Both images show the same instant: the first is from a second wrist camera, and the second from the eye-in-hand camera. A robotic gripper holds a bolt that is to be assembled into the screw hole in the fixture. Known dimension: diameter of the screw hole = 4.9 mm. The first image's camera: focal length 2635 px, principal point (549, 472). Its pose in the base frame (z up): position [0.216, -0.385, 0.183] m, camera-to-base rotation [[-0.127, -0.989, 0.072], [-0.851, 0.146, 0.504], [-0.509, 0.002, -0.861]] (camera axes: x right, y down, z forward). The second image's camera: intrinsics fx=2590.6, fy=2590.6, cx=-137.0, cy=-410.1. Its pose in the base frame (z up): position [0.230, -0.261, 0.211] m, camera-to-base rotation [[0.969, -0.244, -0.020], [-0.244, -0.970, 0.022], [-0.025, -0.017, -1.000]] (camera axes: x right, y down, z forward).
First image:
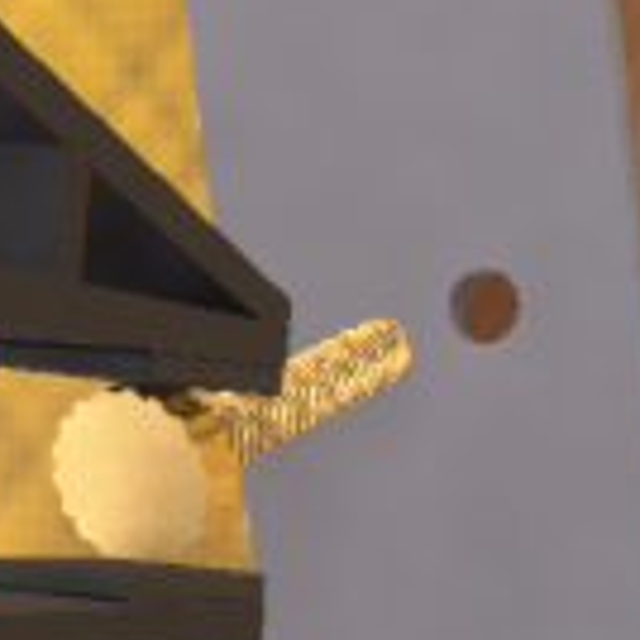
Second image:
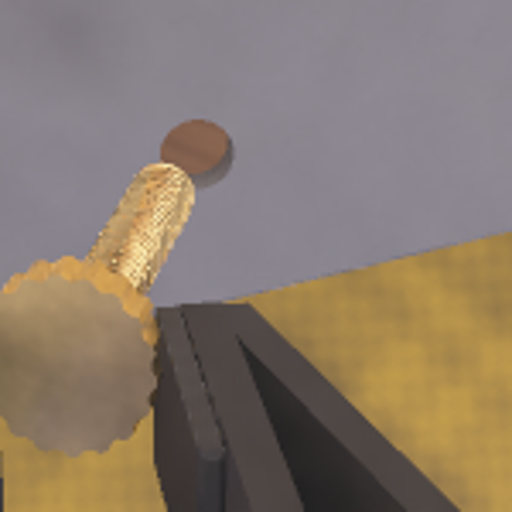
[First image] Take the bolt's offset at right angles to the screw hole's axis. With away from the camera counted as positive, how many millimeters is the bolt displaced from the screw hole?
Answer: 1.6 mm
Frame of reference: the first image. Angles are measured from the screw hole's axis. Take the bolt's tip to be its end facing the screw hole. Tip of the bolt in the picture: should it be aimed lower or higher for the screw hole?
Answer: lower
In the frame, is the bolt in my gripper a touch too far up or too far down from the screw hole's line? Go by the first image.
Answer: down
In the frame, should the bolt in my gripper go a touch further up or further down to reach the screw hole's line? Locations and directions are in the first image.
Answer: up
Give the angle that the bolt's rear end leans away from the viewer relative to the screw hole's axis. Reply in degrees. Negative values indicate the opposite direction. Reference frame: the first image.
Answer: 3
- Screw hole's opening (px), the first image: (483, 306)
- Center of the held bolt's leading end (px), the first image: (384, 349)
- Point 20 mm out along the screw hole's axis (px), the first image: (363, 275)
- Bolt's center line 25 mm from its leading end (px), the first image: (160, 464)
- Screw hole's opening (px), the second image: (196, 154)
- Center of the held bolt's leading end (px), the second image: (164, 192)
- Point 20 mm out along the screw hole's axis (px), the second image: (249, 294)
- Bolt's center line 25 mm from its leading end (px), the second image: (76, 345)
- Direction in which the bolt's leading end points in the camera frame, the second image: [0.29, -0.10, 0.95]
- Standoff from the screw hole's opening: 0.0106 m
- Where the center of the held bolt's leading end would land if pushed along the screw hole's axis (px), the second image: (141, 124)
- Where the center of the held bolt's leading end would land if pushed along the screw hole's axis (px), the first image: (446, 361)
